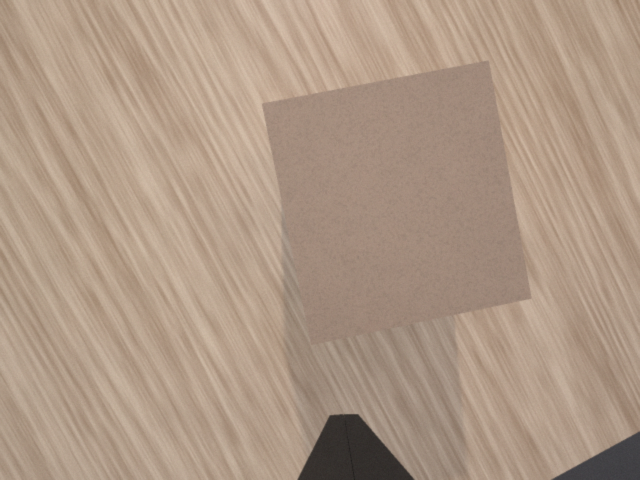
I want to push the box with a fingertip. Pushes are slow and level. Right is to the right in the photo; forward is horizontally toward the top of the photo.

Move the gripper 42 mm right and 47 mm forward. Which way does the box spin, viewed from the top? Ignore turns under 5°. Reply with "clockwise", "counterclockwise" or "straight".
counterclockwise
